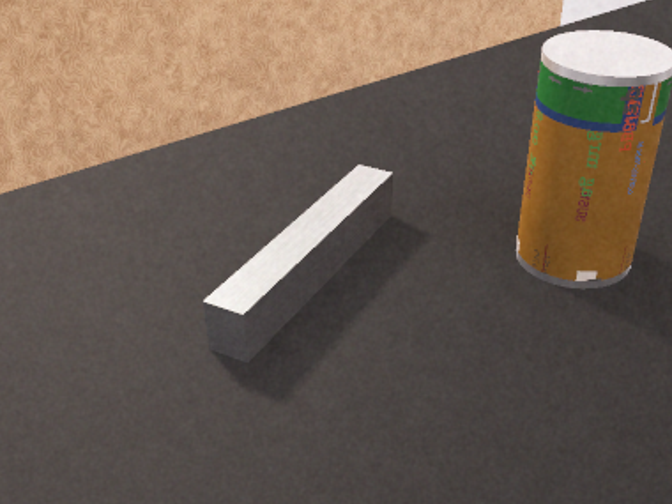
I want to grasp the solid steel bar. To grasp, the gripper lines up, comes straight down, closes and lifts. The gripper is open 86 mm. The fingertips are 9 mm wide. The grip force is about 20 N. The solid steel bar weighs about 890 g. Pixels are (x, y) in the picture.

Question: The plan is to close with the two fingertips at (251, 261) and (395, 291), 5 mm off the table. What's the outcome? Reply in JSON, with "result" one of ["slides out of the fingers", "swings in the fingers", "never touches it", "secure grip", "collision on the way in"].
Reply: {"result": "secure grip"}
